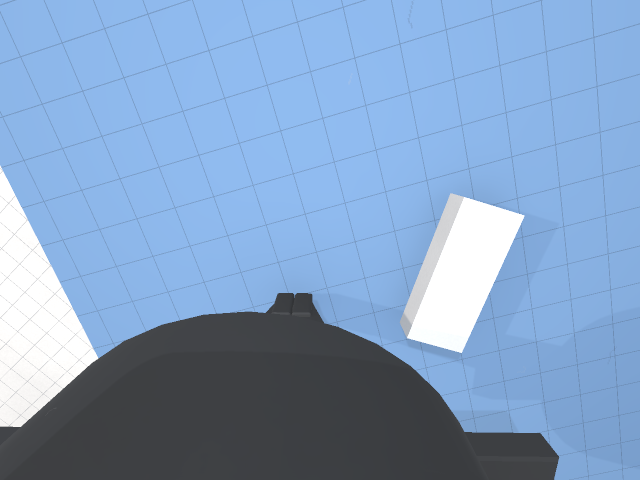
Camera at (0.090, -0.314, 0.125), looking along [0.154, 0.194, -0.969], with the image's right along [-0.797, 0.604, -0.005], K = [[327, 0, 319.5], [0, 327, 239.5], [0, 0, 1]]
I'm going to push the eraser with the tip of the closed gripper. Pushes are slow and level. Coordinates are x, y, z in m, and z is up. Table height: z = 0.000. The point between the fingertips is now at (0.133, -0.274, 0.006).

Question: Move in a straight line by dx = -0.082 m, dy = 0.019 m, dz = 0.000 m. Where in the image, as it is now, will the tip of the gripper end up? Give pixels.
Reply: (500, 221)

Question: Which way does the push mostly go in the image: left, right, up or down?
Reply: right

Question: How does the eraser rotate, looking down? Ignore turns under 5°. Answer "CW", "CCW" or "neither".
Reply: CW

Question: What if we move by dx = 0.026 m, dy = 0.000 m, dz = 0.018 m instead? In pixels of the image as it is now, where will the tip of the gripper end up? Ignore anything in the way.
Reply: (234, 368)

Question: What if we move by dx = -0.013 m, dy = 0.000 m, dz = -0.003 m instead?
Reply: (322, 283)
